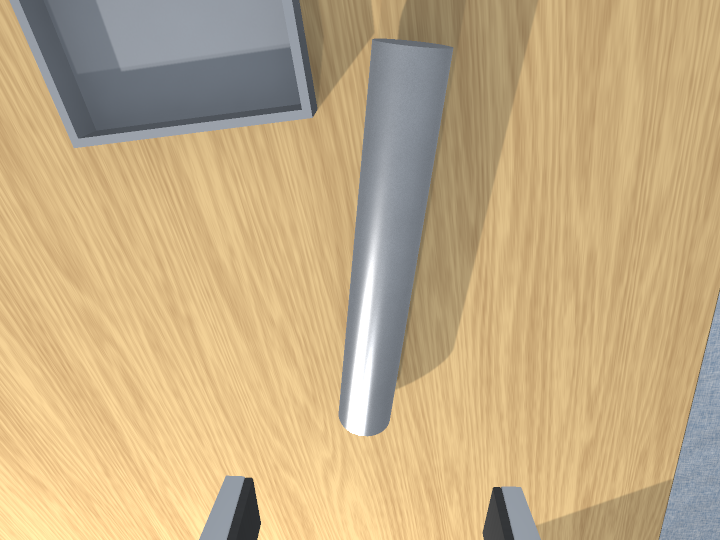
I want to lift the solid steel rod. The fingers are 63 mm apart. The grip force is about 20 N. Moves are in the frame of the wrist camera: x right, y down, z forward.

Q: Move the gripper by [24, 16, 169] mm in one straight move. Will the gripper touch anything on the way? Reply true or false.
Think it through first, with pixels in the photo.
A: Path of the gripper's tip: [371, 505] to [401, 395]
Height above the table: 149 mm to 10 mm
After 150 mm, a finger hits the solid steel rod at [346, 411].
Answer: true

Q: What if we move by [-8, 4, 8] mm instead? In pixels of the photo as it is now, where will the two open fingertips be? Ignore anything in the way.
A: [235, 501] and [451, 510]

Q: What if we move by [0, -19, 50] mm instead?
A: [286, 385] and [450, 391]
